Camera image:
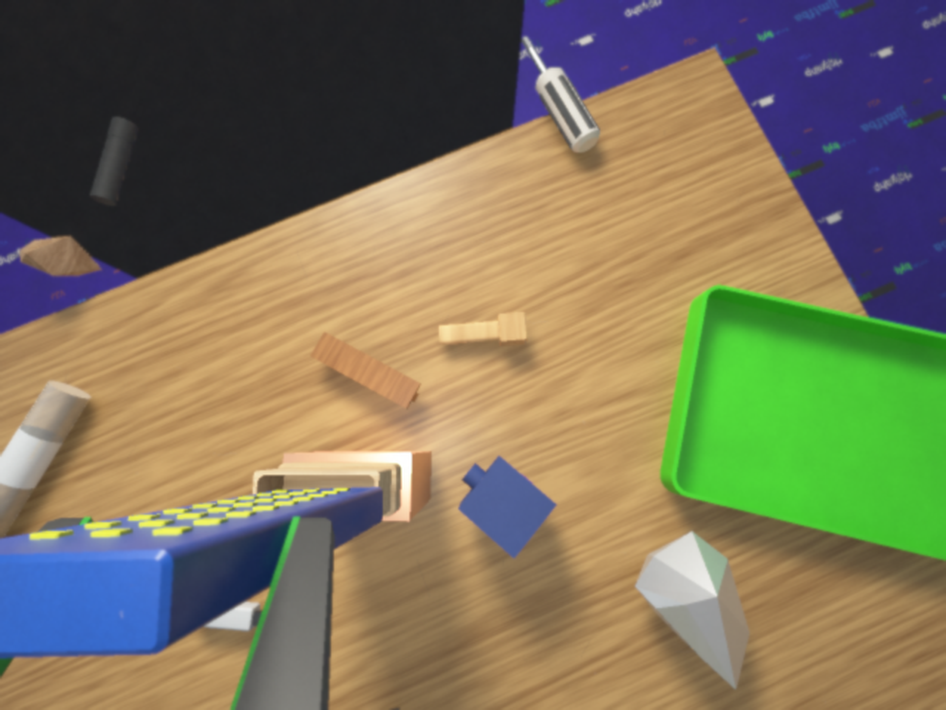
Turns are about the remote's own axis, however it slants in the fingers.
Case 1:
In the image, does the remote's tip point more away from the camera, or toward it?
away
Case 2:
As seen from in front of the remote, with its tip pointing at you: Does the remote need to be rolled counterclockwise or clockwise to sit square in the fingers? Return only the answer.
counterclockwise
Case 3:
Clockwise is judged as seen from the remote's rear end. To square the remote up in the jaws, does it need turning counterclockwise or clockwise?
clockwise
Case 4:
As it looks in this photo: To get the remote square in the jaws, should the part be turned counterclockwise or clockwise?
clockwise
